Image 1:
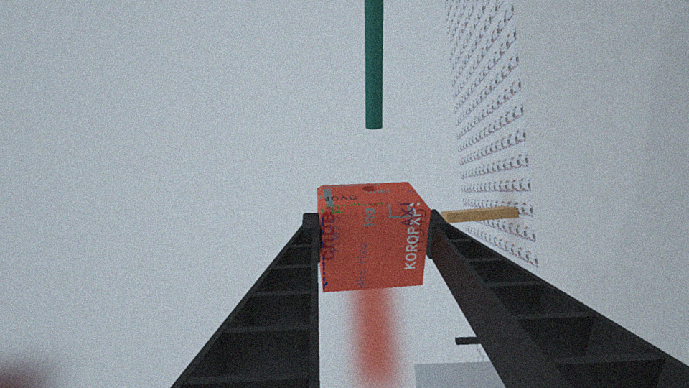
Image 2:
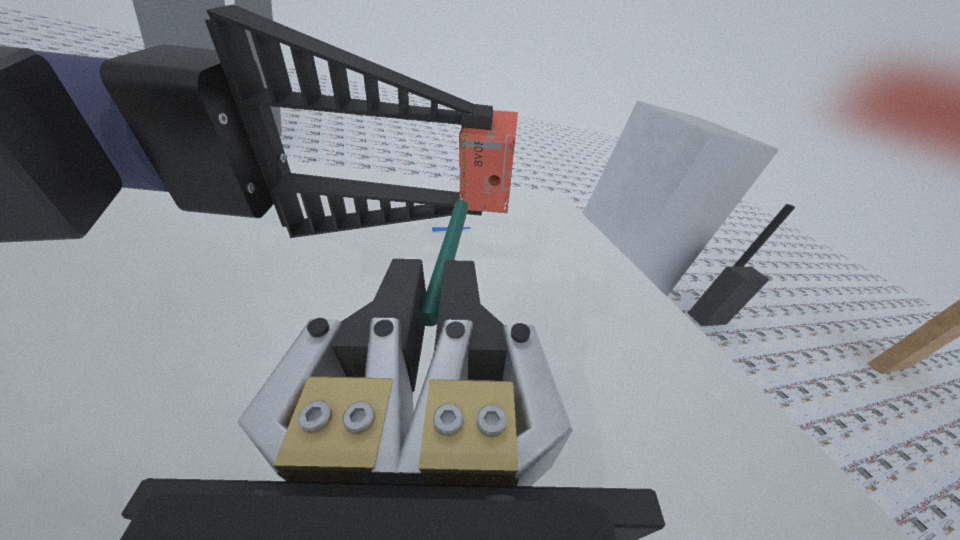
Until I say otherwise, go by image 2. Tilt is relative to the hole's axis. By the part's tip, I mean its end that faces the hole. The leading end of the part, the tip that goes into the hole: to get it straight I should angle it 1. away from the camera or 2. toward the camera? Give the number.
2
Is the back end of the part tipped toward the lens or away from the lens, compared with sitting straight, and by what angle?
Toward the lens, 2°
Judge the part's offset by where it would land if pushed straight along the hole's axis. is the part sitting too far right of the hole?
no
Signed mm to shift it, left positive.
-11.7 mm
